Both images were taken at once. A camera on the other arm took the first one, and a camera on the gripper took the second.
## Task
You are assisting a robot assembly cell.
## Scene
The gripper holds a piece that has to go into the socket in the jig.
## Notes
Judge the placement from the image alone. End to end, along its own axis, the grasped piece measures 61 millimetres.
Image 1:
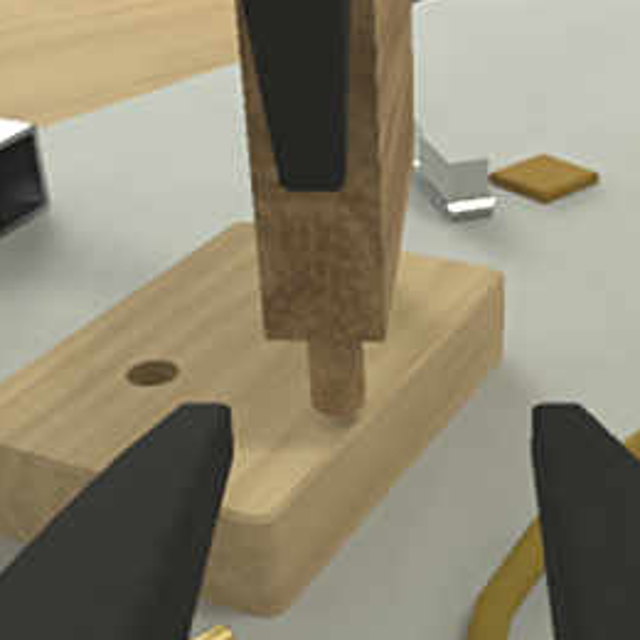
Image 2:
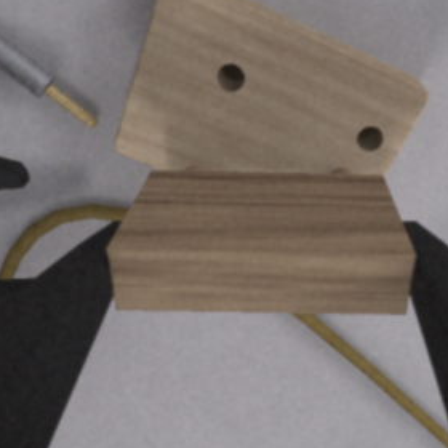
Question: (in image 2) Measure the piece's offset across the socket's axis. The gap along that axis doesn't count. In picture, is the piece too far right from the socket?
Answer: No
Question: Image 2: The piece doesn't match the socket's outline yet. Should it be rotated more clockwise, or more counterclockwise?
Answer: It should be rotated more clockwise.
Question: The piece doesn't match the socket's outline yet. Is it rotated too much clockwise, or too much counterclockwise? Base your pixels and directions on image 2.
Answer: It's rotated too much counterclockwise.
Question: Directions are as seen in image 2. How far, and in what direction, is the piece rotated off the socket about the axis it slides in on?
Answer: 22 degrees counterclockwise
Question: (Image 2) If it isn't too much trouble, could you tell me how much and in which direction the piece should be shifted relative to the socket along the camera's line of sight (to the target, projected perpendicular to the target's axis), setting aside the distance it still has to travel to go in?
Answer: 21 mm toward the camera
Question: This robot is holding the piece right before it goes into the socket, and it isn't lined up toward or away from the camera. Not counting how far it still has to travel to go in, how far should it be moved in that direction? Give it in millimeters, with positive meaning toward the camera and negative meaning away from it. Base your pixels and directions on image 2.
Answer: +21 mm
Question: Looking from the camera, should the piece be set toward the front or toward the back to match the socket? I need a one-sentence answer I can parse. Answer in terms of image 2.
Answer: It should be set toward the front.
